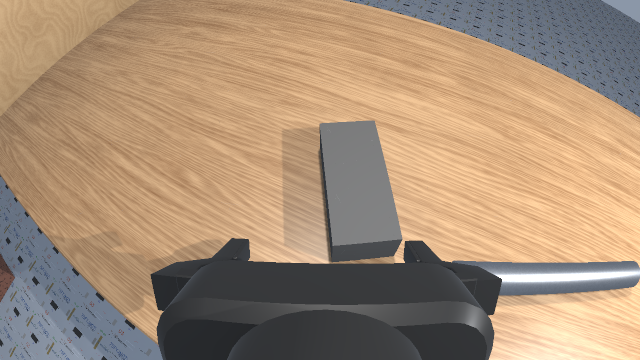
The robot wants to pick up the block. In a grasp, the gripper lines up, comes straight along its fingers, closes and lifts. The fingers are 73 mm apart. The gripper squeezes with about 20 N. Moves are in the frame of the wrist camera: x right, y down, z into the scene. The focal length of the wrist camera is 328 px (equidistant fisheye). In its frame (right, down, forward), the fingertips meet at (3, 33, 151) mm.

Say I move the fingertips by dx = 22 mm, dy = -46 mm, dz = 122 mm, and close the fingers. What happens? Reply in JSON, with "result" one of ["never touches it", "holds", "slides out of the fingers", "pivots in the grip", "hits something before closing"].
{"result": "holds"}

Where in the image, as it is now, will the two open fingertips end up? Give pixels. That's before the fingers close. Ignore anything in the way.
(306, 163) and (392, 164)

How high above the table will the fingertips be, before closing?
27 mm

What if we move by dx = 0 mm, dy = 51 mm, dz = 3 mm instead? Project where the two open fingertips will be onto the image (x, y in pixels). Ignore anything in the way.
(255, 340) and (396, 342)

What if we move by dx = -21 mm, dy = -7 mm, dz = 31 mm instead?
(225, 223) and (353, 226)

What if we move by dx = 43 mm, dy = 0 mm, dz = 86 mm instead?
(333, 224) and (430, 224)

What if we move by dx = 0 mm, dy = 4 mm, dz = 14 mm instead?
(255, 250) and (396, 252)

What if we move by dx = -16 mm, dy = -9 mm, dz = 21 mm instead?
(228, 222) and (364, 225)

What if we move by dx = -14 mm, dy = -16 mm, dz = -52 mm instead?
(173, 228) and (402, 234)

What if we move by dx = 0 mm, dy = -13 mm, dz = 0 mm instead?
(249, 221) and (404, 223)

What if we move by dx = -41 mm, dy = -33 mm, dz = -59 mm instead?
(98, 178) and (315, 181)
